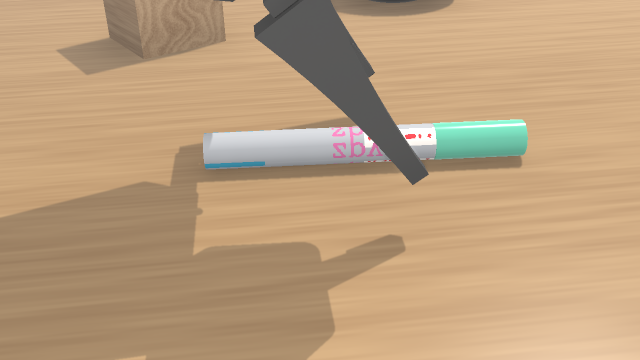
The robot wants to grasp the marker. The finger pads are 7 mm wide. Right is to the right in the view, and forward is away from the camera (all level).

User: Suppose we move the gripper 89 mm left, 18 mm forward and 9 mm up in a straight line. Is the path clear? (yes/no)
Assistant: yes
